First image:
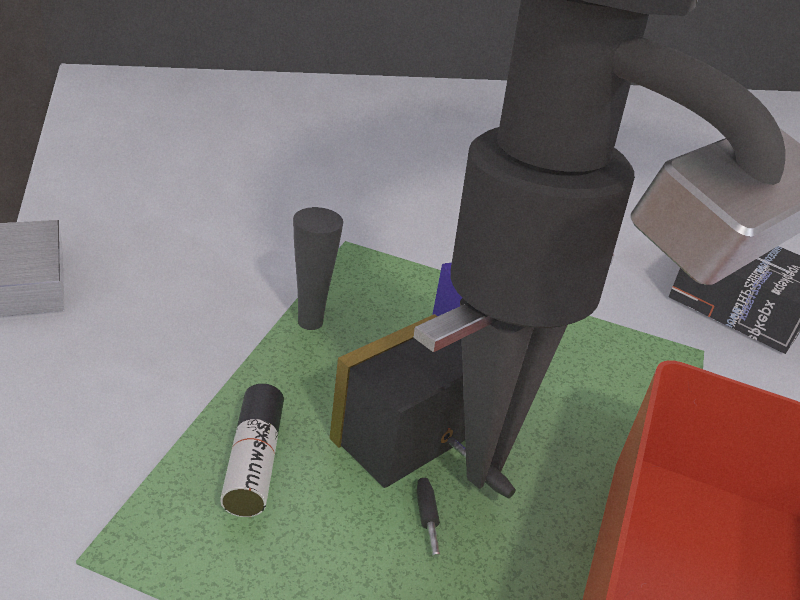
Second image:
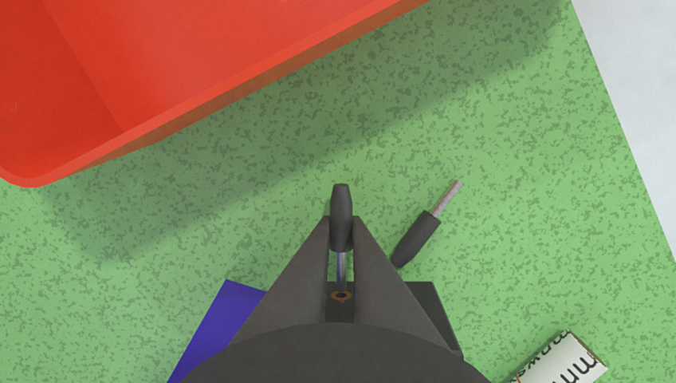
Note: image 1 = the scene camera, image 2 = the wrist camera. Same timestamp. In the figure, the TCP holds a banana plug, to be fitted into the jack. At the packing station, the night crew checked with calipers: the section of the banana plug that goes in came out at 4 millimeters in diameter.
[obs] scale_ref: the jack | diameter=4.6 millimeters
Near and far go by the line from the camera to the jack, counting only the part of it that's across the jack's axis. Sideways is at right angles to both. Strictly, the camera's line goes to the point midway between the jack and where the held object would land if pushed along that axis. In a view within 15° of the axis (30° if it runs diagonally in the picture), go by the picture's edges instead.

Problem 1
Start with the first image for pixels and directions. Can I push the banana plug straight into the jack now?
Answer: Yes. It's lined up and straight, so slide it straight in.
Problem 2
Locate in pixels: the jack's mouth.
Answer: (446, 436)
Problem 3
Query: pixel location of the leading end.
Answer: (449, 438)
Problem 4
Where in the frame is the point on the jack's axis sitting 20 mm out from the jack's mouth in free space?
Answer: (474, 460)
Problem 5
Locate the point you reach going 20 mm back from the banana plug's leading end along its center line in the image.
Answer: (477, 463)
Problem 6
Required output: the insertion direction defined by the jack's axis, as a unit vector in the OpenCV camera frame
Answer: [-0.66, -0.51, 0.55]
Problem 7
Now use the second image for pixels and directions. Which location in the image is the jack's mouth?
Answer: (341, 295)
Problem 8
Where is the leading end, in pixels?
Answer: (341, 290)
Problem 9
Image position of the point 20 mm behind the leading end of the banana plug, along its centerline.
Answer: (341, 243)
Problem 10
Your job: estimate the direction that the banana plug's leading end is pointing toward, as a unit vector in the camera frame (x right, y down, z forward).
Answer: [0.00, 0.97, 0.25]
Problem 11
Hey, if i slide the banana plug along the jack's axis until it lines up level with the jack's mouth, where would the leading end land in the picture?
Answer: (341, 295)
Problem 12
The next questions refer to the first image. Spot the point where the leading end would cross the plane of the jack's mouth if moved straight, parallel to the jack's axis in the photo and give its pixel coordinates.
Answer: (446, 436)
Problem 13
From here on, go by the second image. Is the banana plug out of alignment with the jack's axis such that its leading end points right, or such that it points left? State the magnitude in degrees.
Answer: 0 degrees
